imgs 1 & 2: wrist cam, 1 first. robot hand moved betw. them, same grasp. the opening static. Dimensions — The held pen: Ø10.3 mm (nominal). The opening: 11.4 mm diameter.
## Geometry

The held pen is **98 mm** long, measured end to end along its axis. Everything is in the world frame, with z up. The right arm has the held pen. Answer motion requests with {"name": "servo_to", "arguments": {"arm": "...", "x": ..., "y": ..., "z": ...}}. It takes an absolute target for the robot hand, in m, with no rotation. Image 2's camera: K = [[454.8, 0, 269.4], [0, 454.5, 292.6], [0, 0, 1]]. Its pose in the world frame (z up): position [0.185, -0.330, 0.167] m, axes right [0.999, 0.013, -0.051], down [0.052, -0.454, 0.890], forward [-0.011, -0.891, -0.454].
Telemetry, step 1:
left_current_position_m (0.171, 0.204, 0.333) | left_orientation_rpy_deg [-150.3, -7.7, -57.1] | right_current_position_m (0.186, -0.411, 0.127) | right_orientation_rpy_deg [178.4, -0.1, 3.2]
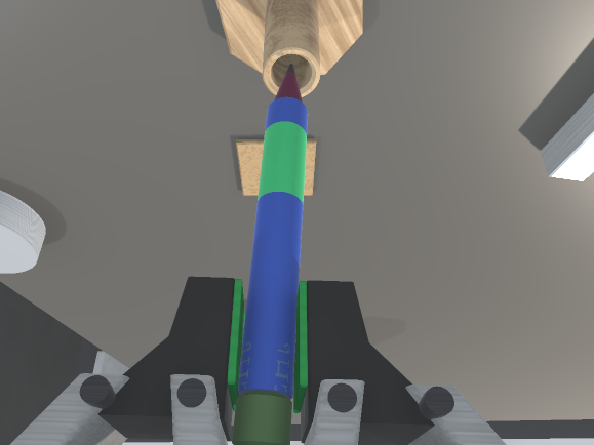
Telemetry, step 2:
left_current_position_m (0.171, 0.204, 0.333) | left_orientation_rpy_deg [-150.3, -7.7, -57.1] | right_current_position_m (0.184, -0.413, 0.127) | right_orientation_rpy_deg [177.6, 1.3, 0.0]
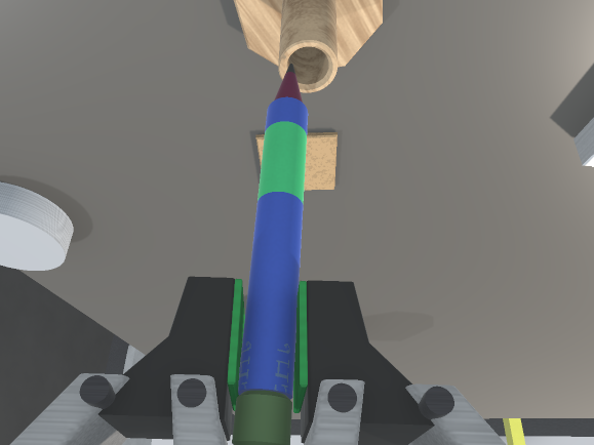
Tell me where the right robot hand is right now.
(0.184, -0.413, 0.127)
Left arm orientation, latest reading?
[-150.3, -7.7, -57.1]
